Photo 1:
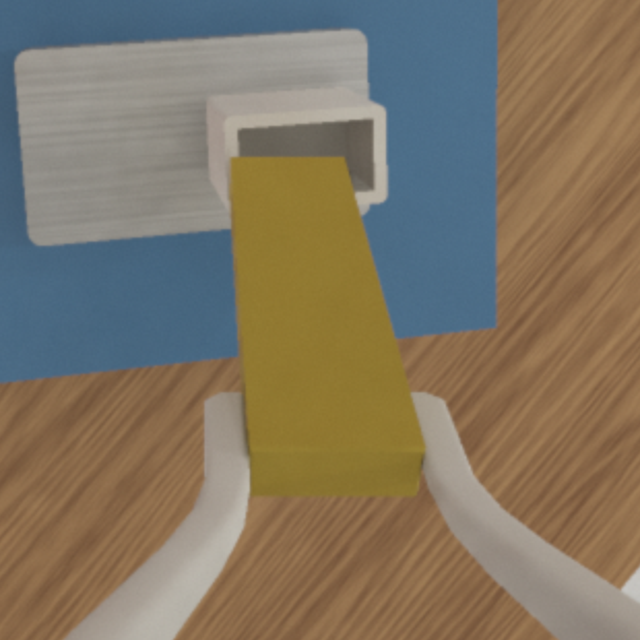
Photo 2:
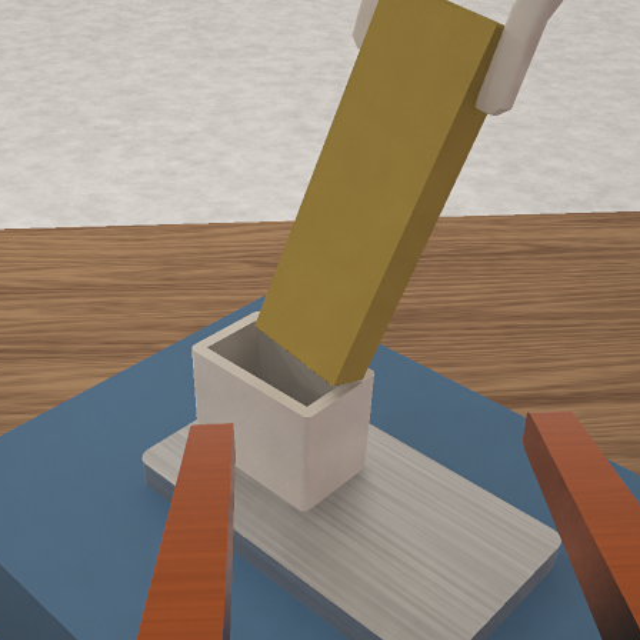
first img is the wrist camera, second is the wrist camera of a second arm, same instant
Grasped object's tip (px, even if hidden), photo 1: [285, 175]
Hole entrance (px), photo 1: [307, 160]
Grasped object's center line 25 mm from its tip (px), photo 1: [297, 243]
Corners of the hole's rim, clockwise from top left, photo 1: [237, 128], [373, 118], [374, 190], [240, 202]
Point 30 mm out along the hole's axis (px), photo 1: [345, 194]
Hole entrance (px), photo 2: [281, 359]
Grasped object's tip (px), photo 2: [307, 354]
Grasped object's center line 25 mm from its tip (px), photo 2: [347, 260]
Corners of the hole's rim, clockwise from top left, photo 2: [206, 347], [258, 318], [358, 372], [306, 406]
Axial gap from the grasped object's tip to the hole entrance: 0.36 cm
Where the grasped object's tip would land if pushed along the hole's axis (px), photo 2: [306, 366]
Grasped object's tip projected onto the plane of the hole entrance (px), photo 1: [282, 172]

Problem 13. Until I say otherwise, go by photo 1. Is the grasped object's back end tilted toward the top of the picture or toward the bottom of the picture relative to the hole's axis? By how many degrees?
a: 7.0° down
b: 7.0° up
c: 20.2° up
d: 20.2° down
d

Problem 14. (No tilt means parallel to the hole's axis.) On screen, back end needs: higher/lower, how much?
Higher, 20.2°

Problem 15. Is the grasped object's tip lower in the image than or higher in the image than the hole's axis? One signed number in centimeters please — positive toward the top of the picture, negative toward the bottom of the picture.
-0.27

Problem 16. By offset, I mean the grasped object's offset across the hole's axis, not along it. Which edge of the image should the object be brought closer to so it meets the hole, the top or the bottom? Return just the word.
top

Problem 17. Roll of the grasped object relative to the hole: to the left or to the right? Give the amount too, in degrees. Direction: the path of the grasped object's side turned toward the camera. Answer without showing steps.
1.5° right

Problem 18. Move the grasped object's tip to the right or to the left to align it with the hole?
Right

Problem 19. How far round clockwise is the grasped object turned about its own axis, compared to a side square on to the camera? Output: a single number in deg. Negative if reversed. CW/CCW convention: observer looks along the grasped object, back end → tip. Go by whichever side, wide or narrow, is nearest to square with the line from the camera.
10.6

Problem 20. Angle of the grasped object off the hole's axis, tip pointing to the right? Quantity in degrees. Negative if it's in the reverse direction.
7.1

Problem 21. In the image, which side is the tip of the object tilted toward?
Right

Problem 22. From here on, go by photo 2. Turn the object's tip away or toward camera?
away

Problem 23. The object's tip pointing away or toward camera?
toward

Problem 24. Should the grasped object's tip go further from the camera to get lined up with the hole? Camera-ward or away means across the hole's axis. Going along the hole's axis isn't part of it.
Yes
